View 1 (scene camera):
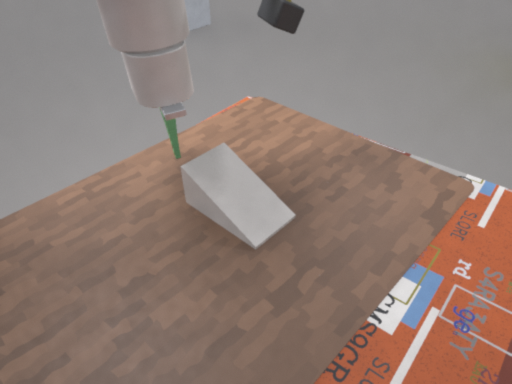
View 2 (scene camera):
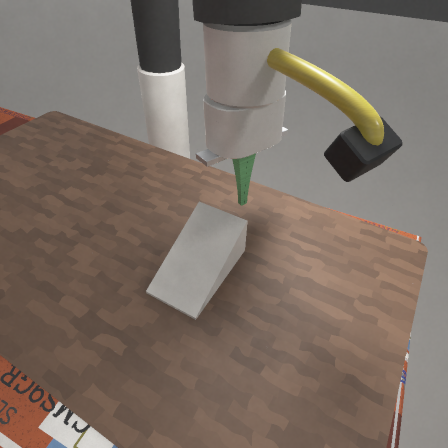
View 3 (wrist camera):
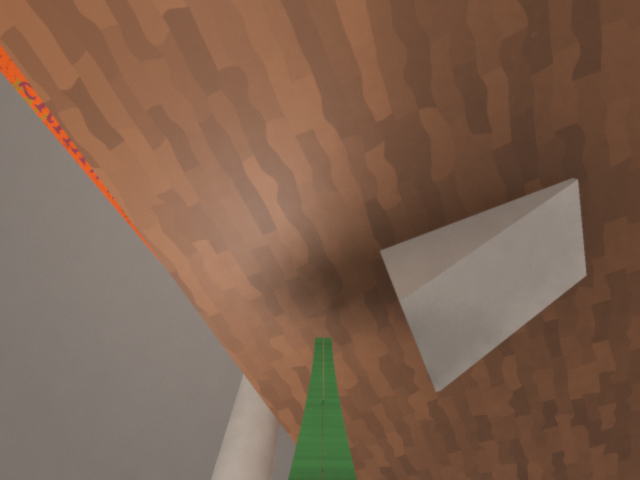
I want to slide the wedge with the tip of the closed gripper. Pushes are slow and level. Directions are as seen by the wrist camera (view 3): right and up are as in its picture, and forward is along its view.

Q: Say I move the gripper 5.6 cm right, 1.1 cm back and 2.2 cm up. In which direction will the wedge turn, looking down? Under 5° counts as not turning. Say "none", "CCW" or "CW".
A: none
